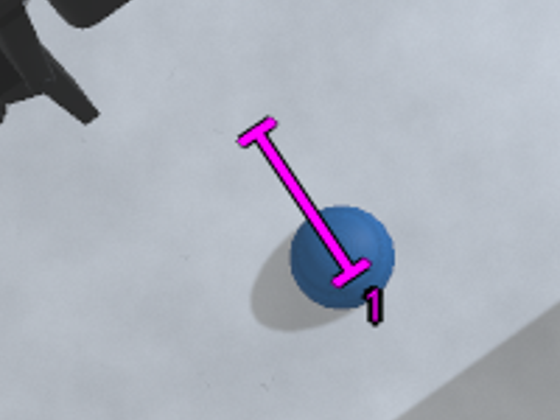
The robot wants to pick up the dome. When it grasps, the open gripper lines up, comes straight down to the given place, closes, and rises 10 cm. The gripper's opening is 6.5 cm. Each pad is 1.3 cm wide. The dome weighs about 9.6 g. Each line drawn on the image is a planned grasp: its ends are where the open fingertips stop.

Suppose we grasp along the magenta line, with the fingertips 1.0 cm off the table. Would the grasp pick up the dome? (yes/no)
no
